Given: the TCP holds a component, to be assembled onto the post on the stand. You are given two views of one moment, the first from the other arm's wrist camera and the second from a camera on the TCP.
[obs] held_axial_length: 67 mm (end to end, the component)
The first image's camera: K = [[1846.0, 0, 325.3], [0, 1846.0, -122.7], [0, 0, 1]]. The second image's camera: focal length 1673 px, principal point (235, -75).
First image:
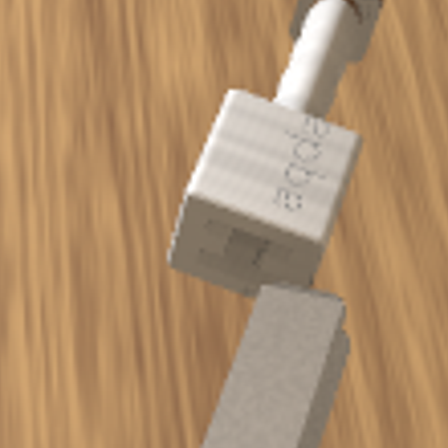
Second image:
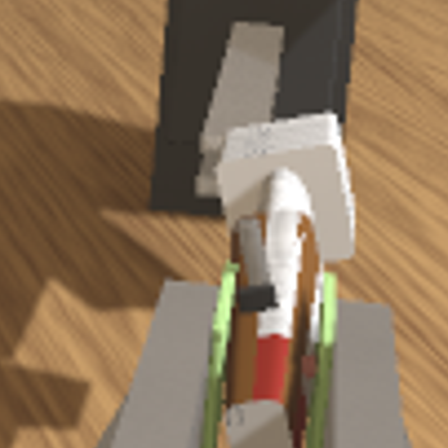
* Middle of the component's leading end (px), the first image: (243, 256)
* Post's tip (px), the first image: (310, 305)
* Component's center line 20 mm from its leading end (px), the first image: (306, 93)
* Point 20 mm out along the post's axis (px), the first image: (369, 136)
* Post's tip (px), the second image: (230, 171)
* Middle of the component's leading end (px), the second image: (289, 174)
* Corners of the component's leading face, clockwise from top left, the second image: (222, 130), (335, 110), (356, 218), (244, 236)
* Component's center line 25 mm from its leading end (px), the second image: (281, 250)
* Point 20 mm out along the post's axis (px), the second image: (217, 229)
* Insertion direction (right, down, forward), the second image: [0.07, -0.18, 0.98]
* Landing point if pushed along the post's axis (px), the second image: (290, 166)
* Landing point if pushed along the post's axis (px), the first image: (234, 281)
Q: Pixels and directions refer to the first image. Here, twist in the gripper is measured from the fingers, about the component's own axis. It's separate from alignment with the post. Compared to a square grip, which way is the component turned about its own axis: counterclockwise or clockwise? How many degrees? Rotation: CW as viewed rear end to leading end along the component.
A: 17° counterclockwise
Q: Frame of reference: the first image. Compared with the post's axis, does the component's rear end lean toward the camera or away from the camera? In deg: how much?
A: 0°
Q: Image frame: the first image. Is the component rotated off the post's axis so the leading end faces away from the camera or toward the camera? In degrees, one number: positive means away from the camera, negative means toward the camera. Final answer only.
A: 0
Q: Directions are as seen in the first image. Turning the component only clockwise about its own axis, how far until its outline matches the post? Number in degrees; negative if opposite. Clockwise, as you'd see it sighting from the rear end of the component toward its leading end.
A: 17
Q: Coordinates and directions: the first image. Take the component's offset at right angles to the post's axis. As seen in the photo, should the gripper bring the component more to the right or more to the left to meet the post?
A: It should bring it more to the right.
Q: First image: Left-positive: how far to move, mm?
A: -7.3 mm
